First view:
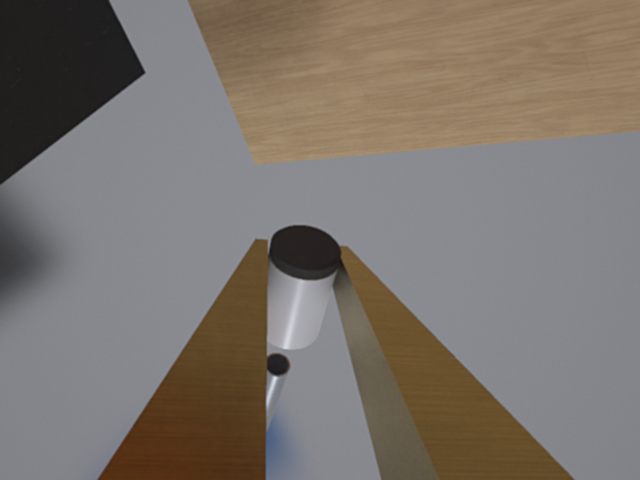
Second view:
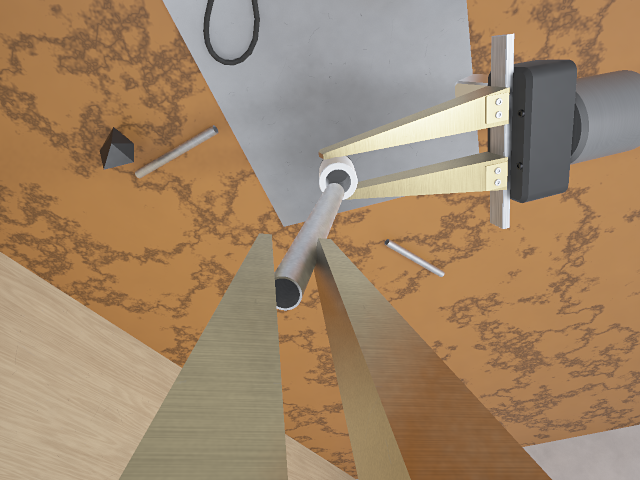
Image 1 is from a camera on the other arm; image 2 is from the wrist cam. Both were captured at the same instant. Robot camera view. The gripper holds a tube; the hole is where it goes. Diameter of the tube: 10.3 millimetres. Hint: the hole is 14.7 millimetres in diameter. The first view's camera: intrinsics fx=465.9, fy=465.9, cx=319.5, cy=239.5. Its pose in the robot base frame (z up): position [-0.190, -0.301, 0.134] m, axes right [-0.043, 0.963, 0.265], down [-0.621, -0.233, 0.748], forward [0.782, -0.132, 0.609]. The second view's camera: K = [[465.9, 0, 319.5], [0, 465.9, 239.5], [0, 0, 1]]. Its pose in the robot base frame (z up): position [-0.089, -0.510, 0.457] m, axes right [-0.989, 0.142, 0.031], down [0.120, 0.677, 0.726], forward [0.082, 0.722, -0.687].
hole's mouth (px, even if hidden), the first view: [288, 325]
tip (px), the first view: [277, 364]
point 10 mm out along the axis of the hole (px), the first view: [283, 344]
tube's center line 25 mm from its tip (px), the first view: [267, 395]
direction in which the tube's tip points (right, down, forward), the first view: [0.23, -0.70, -0.68]
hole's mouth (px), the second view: [338, 182]
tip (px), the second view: [334, 192]
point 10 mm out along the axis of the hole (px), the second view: [338, 186]
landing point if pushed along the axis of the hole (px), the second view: [333, 182]
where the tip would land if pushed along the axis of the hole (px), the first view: [287, 319]
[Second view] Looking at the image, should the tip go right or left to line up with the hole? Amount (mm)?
right, 3 mm
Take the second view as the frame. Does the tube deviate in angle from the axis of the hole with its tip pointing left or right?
right
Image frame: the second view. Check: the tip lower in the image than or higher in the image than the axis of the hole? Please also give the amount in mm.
0 mm
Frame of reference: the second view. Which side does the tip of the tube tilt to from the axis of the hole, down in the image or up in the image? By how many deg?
down, 1 deg
